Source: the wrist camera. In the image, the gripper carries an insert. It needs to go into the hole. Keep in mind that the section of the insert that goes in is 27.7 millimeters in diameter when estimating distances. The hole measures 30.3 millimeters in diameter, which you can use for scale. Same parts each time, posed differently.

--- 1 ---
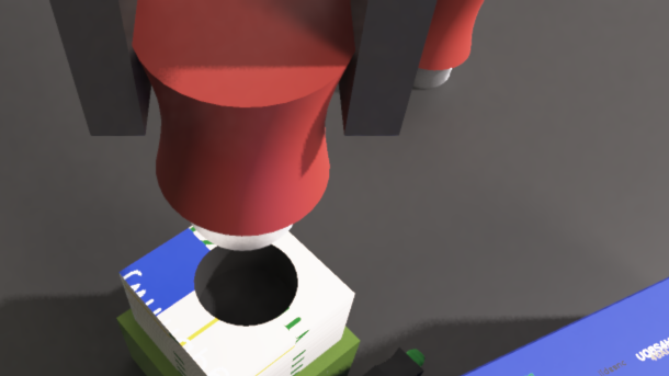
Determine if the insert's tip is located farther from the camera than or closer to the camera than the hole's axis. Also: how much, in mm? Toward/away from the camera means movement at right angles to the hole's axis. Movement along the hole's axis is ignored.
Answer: Farther, 3.4 mm

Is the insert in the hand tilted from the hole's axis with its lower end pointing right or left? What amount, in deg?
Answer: Left, 1 deg

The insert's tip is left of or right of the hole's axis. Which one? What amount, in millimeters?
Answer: Left, 0.9 mm

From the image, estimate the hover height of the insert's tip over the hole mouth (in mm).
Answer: 29.0 mm

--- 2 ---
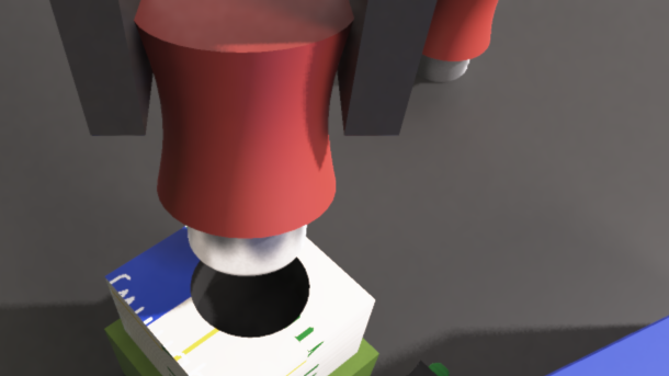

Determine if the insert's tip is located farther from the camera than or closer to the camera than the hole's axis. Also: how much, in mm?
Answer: Farther, 5.3 mm

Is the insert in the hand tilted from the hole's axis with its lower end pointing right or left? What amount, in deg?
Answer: 0 deg

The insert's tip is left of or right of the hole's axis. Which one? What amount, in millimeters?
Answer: Left, 0.7 mm

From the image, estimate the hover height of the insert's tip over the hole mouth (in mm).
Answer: 12.3 mm
